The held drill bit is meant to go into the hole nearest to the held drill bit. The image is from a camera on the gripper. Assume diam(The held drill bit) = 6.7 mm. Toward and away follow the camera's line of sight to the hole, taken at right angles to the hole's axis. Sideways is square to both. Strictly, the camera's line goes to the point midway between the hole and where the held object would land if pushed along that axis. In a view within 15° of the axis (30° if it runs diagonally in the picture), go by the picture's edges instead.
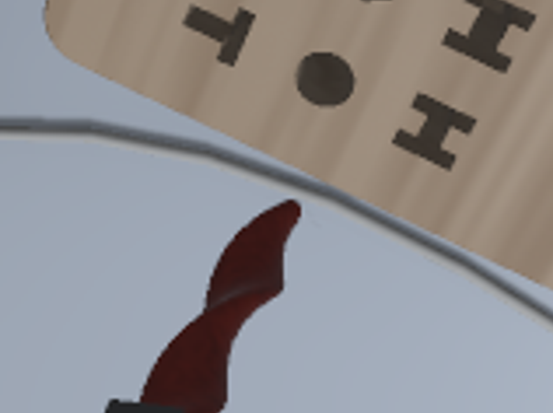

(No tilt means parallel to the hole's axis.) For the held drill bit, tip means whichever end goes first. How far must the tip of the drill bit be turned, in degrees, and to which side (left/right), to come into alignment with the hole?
3 degrees, left

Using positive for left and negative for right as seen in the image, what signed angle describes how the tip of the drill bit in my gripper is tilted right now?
-3°

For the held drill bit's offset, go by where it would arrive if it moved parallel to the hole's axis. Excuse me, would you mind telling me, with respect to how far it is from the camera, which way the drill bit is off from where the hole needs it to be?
Too far from the camera

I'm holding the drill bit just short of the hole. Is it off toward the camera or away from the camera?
It's off away from the camera.

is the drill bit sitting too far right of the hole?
yes

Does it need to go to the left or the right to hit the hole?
left

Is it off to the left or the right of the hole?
right
